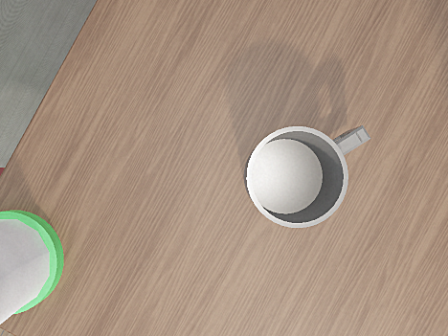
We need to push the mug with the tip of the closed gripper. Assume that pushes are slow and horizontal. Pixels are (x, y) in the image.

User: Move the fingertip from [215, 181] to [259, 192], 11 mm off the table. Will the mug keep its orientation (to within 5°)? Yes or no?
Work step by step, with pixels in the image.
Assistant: In the image, it goes mostly right.
The center of mass is at [295, 172].
The push's line passes below the center of mass.
Pushing right, below the center of mass, turns it counterclockwise.
Answer: No
